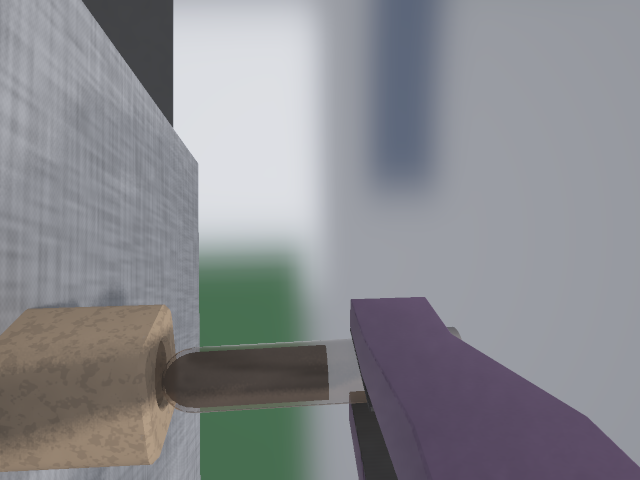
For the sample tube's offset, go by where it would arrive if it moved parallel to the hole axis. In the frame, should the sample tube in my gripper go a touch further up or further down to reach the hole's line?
up
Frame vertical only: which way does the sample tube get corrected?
Toward the top
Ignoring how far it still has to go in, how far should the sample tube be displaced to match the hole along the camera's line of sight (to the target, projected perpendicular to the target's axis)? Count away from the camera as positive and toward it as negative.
+7.4 mm
